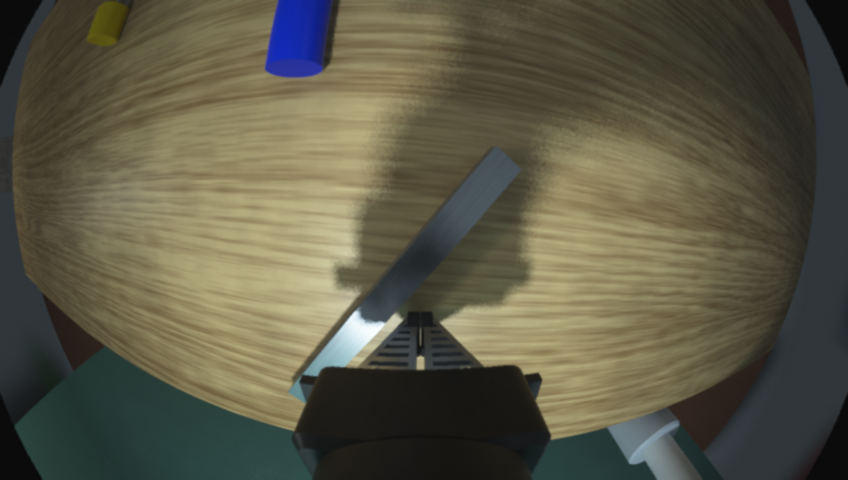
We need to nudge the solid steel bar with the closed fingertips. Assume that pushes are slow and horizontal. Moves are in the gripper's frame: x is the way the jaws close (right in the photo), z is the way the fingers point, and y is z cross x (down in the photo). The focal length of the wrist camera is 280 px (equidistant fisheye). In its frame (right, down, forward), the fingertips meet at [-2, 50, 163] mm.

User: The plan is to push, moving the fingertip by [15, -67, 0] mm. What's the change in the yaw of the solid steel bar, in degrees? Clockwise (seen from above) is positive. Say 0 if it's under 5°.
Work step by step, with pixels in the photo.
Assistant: The push goes from [420, 323] to [448, 211].
In the photo, it goes mostly up.
The center of mass is at [378, 304].
The push's line passes right of the center of mass.
Pushing up, right of the center of mass, turns it counterclockwise.
Answer: -11

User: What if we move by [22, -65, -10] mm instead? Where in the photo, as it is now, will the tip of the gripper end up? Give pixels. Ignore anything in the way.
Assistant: [464, 217]
